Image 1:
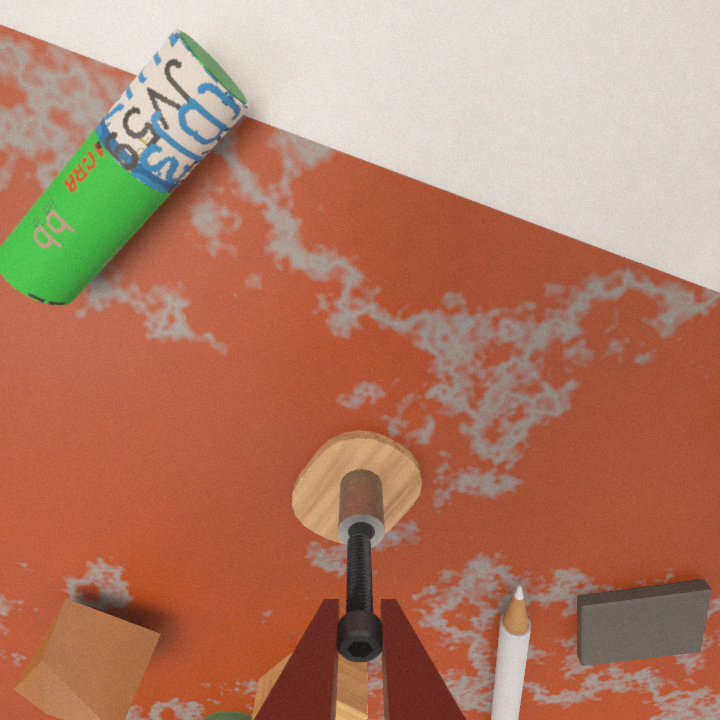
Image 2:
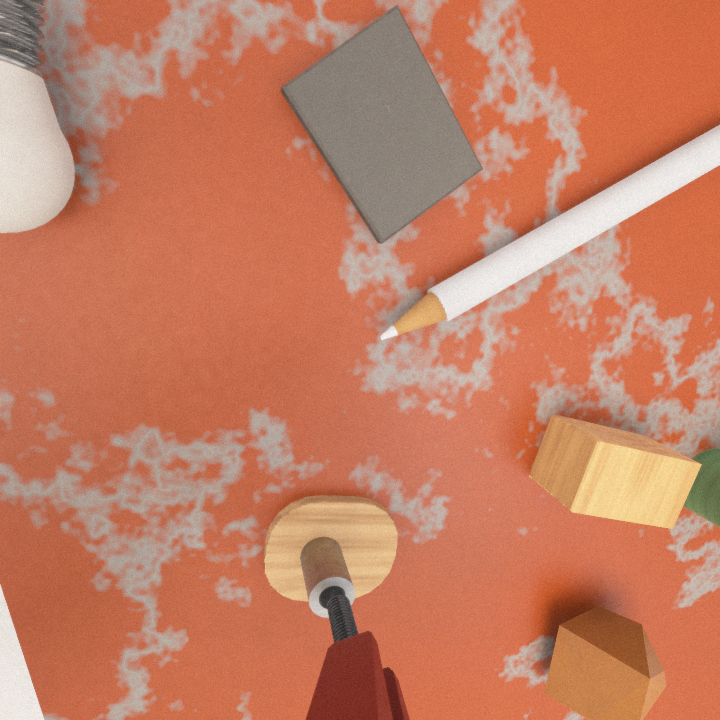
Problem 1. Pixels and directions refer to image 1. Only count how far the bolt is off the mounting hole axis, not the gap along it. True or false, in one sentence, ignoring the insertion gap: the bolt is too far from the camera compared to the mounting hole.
True, it is too far from the camera.
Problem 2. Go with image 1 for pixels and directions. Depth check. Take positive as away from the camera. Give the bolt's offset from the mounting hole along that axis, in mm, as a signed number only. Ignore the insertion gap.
+1
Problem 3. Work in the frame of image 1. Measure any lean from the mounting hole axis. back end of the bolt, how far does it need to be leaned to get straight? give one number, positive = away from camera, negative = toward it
+2°
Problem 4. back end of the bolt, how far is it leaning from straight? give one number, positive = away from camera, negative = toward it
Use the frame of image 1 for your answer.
-2°
